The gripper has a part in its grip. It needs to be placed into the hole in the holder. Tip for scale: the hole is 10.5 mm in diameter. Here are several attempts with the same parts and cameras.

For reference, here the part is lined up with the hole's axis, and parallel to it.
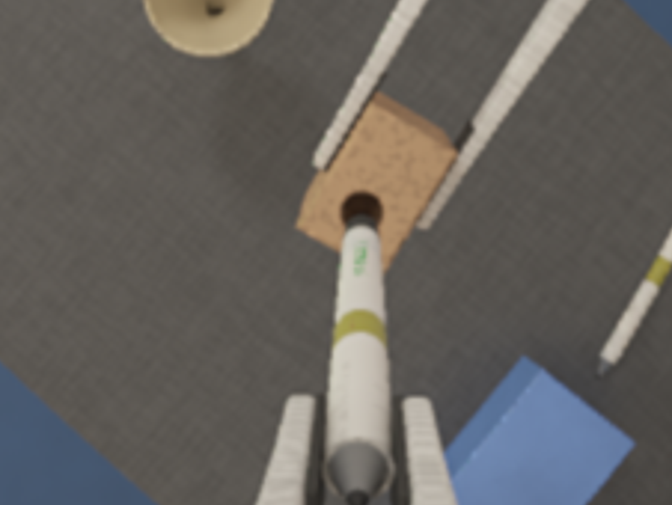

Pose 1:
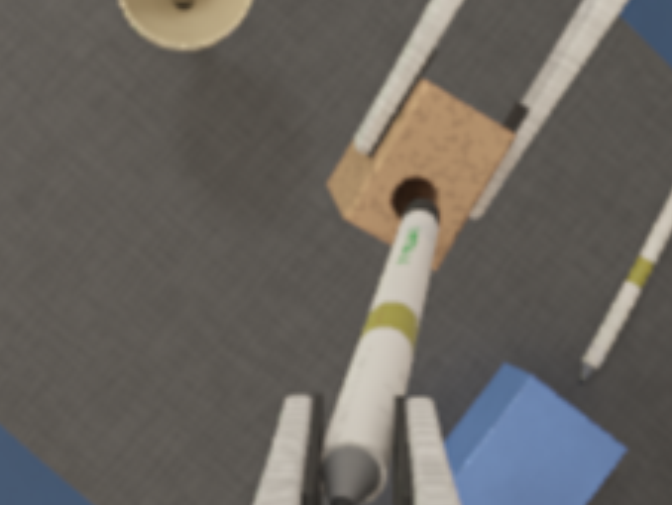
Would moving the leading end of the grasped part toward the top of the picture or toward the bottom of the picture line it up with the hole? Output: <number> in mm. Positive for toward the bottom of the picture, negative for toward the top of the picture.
-2.7
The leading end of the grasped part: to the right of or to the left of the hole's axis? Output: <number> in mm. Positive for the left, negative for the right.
-1.3
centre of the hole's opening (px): (415, 200)
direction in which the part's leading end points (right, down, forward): [0.11, -0.14, 0.98]
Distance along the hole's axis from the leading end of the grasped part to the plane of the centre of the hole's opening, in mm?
Unclear from nearly end-on: roughly 0 to 23 mm. A look from the side would settle it.

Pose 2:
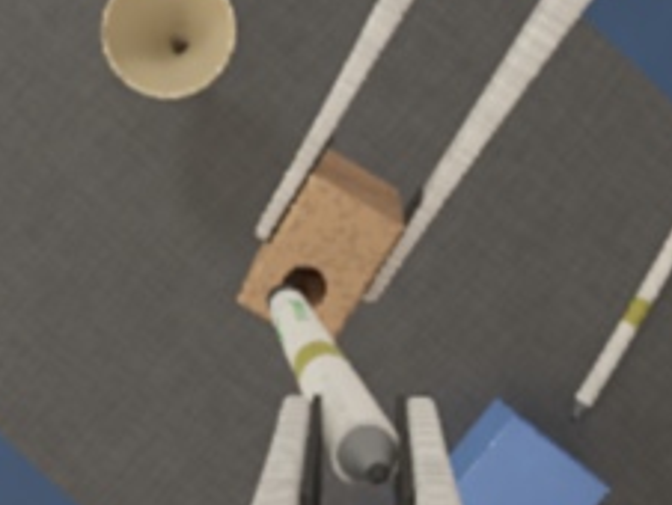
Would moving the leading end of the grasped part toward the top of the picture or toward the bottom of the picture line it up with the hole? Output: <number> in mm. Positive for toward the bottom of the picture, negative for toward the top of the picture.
0.1
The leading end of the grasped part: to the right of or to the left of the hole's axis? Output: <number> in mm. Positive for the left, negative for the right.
4.0
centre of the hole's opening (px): (304, 288)
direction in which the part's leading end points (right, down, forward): [-0.13, 0.02, 0.99]
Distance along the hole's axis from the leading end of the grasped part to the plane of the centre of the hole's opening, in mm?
Unclear from nearly end-on: roughly 6 to 33 mm. A look from the side would settle it.

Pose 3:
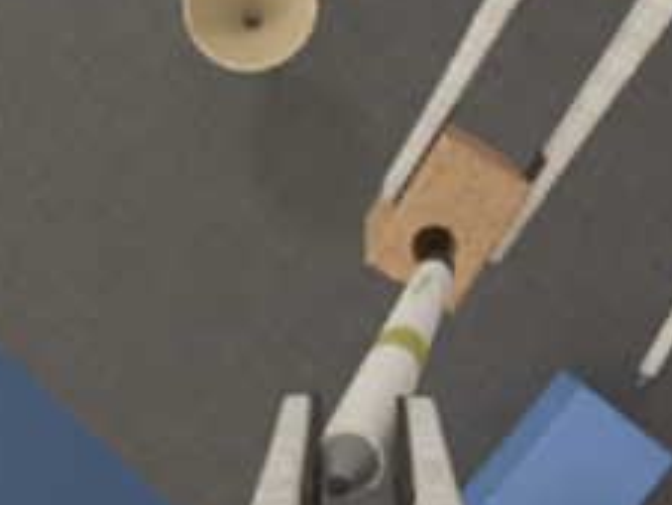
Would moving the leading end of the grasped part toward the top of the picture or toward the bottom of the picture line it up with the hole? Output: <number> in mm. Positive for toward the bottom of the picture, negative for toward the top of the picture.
-1.1
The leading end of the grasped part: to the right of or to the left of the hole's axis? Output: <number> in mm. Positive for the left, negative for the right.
0.1
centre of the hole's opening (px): (434, 247)
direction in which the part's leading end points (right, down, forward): [0.14, -0.04, 0.99]
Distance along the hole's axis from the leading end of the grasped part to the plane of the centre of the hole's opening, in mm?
Unclear from nearly end-on: roughly 11 to 38 mm. A look from the side would settle it.

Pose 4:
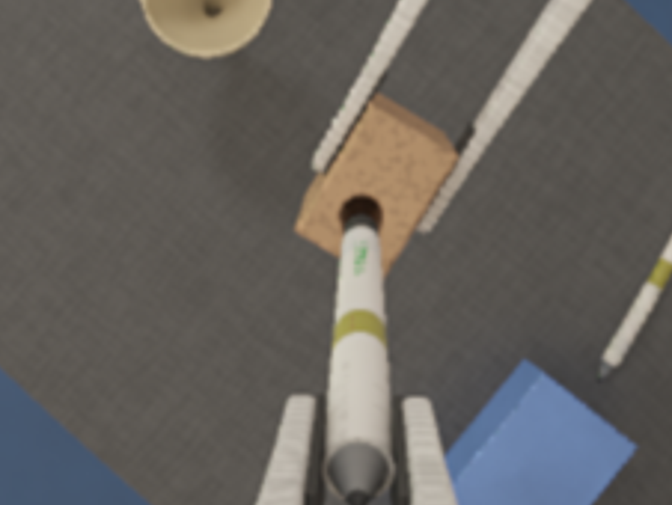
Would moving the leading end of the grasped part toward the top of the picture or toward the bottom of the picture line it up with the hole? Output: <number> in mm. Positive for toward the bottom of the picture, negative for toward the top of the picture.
0.1
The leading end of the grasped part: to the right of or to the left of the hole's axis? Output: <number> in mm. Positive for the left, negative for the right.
0.0
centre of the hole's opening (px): (361, 216)
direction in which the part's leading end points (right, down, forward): [0.00, -0.10, 0.99]
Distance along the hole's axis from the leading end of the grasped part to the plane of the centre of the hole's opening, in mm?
Unclear from nearly end-on: roughly 13 to 41 mm. A look from the side would settle it.

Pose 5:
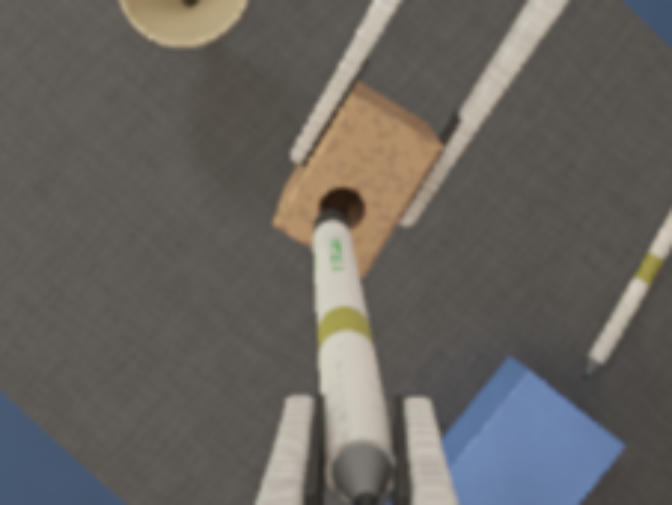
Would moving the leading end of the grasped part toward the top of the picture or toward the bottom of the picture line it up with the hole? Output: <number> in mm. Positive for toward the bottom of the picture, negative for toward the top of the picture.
-1.9
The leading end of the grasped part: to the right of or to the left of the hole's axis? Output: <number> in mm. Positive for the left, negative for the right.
2.5
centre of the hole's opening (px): (342, 209)
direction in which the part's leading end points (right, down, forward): [-0.05, -0.12, 0.99]
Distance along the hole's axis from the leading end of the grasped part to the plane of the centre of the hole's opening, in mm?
Unclear from nearly end-on: roughly 3 to 30 mm. A look from the side would settle it.

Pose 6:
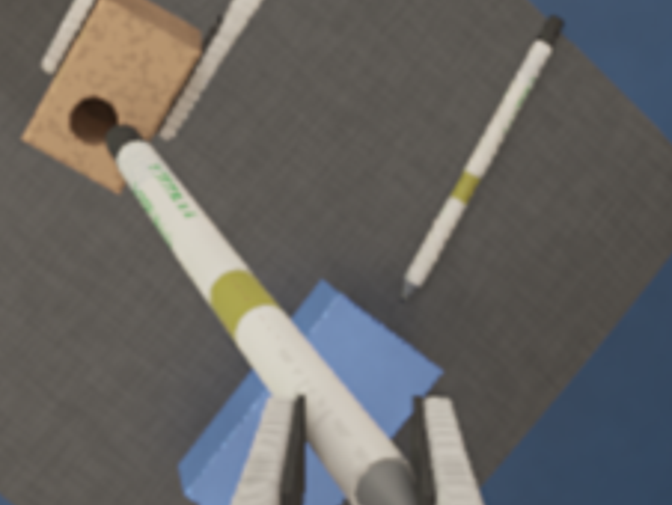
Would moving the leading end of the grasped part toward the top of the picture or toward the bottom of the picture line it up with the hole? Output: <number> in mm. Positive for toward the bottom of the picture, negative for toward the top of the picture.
-3.5
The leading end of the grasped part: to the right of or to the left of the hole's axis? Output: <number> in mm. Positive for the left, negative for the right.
-5.9
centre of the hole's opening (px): (94, 121)
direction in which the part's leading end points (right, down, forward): [-0.39, -0.28, 0.88]
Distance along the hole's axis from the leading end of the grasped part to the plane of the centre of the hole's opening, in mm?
Unclear from nearly end-on: roughly 0 to 23 mm. A look from the side would settle it.

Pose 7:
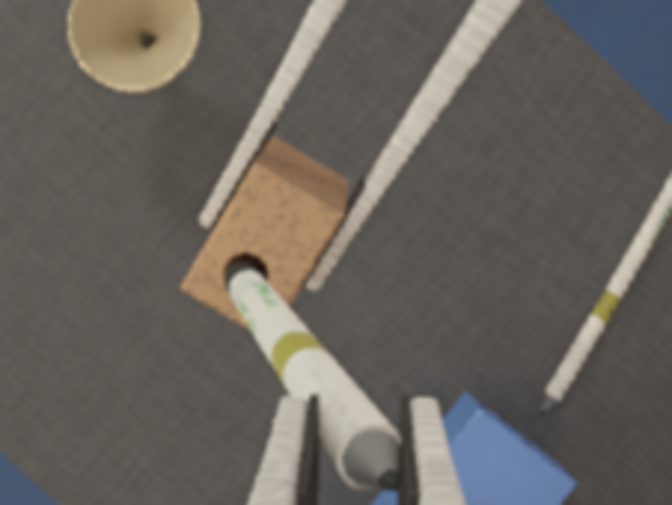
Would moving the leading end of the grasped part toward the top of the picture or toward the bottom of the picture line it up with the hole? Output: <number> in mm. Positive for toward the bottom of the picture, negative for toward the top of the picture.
2.6
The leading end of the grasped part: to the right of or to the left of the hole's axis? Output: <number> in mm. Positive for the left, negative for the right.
-0.5
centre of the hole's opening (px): (246, 275)
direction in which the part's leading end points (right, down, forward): [-0.21, -0.02, 0.98]
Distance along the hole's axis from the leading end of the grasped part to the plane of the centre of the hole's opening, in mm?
Unclear from nearly end-on: roughly 9 to 36 mm. A look from the side would settle it.
